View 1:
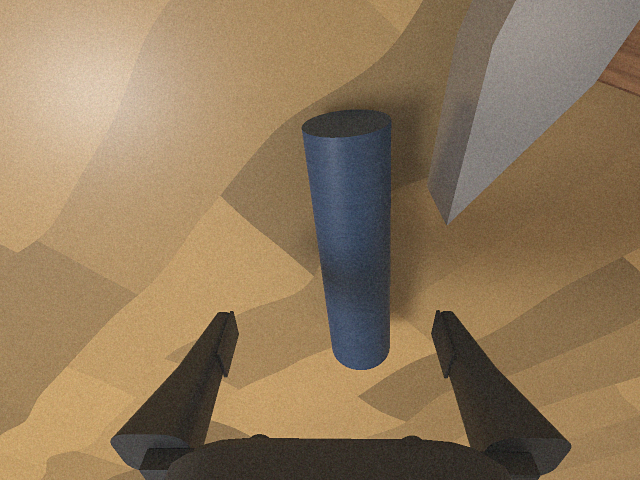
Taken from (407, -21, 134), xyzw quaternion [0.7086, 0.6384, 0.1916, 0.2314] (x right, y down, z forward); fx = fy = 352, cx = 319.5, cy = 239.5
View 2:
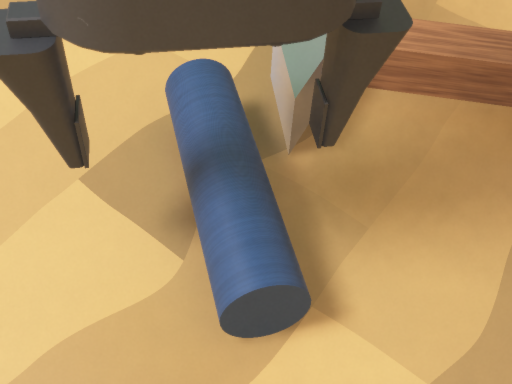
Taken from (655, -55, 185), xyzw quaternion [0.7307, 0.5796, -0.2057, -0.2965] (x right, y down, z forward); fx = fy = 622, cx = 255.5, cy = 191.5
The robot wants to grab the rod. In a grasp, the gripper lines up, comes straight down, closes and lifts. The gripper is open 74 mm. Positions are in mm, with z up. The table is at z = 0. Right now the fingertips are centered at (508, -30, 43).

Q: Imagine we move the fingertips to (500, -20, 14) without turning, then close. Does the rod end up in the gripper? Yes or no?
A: Yes

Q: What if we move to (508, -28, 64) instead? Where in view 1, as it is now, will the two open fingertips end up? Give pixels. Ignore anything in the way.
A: (227, 371) and (453, 371)

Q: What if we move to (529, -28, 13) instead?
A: (263, 304) and (417, 304)

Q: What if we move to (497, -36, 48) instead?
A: (207, 314) and (419, 313)

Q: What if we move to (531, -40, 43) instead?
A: (225, 362) and (402, 362)
